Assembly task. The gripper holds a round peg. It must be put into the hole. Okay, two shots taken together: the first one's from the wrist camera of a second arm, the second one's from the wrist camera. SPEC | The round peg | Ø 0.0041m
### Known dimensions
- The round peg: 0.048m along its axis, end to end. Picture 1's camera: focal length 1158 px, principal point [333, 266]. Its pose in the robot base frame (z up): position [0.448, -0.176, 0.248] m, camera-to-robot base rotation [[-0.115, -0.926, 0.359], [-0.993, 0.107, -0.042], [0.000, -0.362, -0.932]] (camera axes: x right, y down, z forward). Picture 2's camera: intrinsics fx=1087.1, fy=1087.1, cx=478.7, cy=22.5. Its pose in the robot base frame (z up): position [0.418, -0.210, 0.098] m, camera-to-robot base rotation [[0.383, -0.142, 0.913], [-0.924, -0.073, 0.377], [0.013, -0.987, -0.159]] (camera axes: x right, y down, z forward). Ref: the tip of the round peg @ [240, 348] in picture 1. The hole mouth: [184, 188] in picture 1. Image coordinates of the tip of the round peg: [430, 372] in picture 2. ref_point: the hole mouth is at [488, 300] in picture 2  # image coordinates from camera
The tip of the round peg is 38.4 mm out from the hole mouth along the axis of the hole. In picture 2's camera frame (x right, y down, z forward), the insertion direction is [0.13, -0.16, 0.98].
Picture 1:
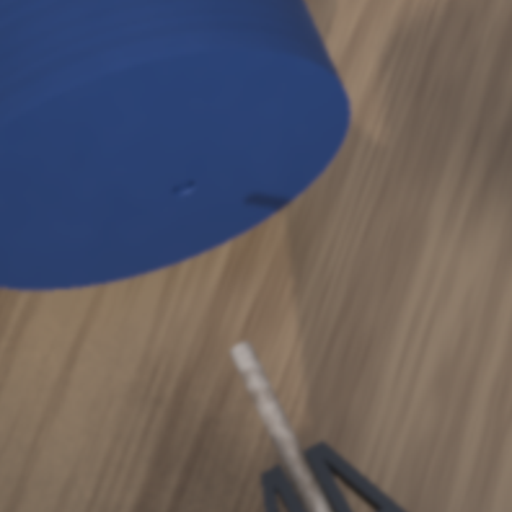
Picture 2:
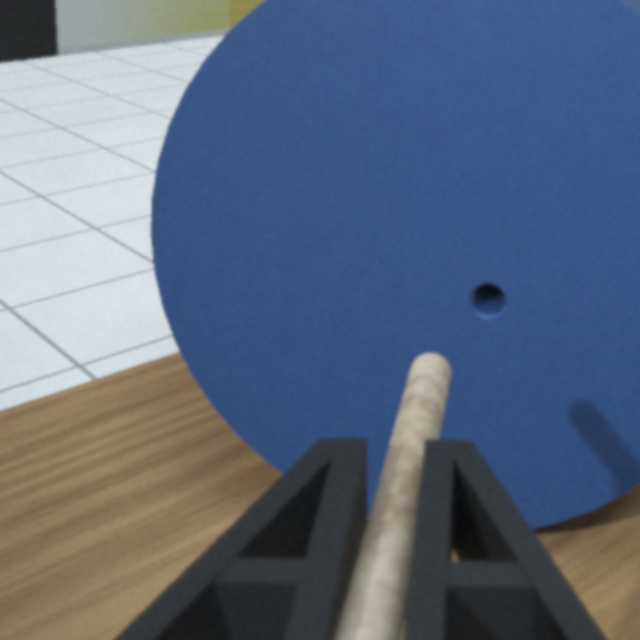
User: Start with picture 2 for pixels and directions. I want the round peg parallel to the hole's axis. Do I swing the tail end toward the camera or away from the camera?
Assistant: away
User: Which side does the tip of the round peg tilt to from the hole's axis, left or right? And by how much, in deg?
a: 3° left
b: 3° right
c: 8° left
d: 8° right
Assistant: a
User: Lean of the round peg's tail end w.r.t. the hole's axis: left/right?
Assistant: right
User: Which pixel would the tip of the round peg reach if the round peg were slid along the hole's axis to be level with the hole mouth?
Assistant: [479, 240]
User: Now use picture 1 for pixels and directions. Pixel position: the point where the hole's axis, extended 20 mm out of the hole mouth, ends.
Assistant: [217, 274]
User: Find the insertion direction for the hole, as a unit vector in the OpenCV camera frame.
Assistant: [-0.37, -0.87, 0.34]
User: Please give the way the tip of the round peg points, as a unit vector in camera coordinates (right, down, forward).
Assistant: [-0.44, -0.81, 0.38]
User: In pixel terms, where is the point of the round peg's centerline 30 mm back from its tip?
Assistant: [310, 493]
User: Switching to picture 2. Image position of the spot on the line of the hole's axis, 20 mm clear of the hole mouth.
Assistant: [468, 368]
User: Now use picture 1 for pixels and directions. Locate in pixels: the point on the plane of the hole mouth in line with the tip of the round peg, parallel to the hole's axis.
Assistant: [172, 172]
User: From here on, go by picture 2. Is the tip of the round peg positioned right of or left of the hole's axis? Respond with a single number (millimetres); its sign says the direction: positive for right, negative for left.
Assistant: -3.8
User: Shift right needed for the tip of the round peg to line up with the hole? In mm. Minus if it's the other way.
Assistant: +3.8
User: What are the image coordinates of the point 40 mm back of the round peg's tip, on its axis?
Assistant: [370, 626]
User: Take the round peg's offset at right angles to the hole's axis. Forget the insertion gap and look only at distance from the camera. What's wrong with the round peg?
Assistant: Too close to the camera.
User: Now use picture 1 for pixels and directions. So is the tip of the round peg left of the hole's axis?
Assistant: yes
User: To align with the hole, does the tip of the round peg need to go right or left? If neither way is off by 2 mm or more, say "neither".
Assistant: neither
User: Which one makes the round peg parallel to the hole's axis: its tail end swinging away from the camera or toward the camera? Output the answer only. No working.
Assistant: away
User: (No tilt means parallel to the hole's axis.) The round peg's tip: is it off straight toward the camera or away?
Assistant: Away, by 3°.
